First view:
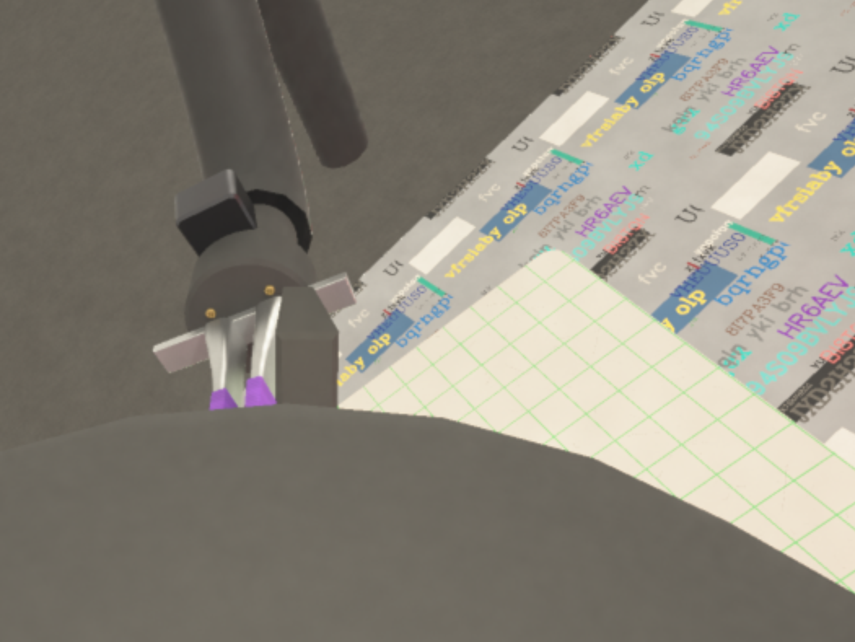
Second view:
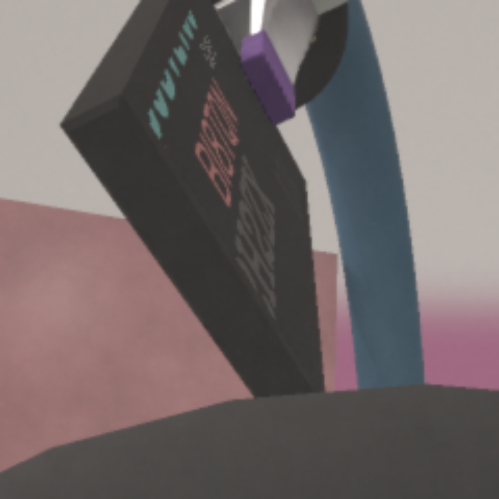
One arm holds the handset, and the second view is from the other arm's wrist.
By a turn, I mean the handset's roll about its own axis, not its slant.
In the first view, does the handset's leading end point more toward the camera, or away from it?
away
